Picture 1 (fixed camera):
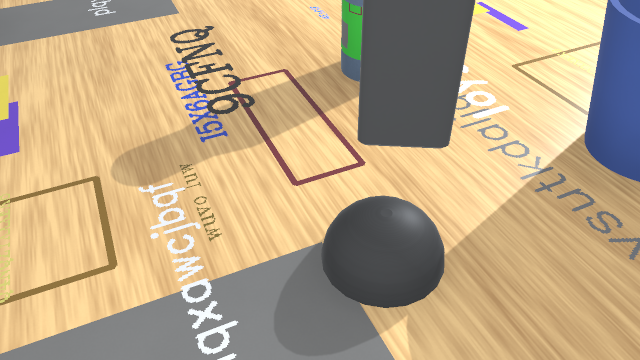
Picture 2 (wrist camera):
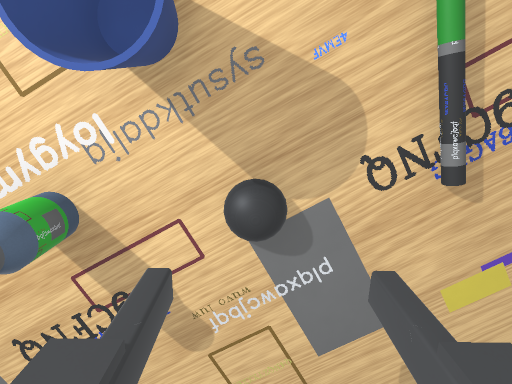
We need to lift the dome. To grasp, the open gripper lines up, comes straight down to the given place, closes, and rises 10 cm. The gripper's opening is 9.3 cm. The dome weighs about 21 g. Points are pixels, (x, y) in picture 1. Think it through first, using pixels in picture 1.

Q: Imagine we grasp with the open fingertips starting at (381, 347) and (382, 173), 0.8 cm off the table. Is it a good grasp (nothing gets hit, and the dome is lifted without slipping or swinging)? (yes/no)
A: Way in: clear.
The fingers overlap it by 1.8 cm from their tips.
Width at the pads: 4.7 cm
Once gripped, the pads press on it about 20° from head-on.
Weight: about 21 g
Center of mass: (383, 241), 0.0 cm horizontally from the middle of where it's gripped
The pads can hold that.
Answer: yes
